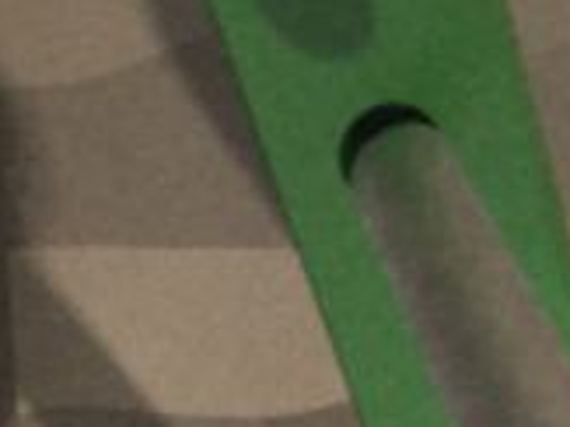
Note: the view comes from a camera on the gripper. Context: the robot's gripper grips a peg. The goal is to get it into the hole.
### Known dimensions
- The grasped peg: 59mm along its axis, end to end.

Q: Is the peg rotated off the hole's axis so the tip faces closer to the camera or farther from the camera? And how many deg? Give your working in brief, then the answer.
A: Tip at [401, 172]
30 mm back along its center line: [516, 403]
If it were straight, that would be at [383, 347]
The difference has a component of 59.5 px farther from the camera
At about 15.34 px/mm, that's 59.5 / 15.34 = 3.9 mm
Its tail end leans asin(3.9 / 30) = 7° that way, so its tip points closer to the camera
Answer: closer, 7°

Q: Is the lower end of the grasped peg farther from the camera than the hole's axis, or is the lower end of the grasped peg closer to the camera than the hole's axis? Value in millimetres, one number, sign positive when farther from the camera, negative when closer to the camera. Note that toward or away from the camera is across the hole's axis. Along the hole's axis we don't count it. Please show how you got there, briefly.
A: Tip at [401, 172], hole at [389, 153]
Gap along the axis ≈ 6.6 mm
Pushed straight in, it lands at [404, 143]
Its miss has a component of 10.4 px closer to the camera
Scale that way ≈ 12.86 px/mm
Offset = 10.4 / 12.86 = 0.8 mm
Answer: -0.8

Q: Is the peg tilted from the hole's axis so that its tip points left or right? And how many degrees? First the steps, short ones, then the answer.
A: Tip at [401, 172]
30 mm back along its center line: [516, 403]
If it were straight, that would be at [383, 347]
The difference has a component of 141.4 px right
At about 17.48 px/mm, that's 141.4 / 17.48 = 8.1 mm
Its tail end leans asin(8.1 / 30) = 16° that way, so its tip points left
Answer: left, 16°

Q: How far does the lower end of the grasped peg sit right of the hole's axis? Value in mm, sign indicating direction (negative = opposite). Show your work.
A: Tip at [401, 172], hole at [389, 153]
Gap along the axis ≈ 6.6 mm
Pushed straight in, it lands at [404, 143]
Its miss has a component of 13.4 px right
Scale that way ≈ 13.21 px/mm
Offset = 13.4 / 13.21 = 1.0 mm
Answer: 1.0
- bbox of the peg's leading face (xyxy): [350, 124, 452, 218]
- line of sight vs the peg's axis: 31°
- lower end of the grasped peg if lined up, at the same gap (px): [386, 183]
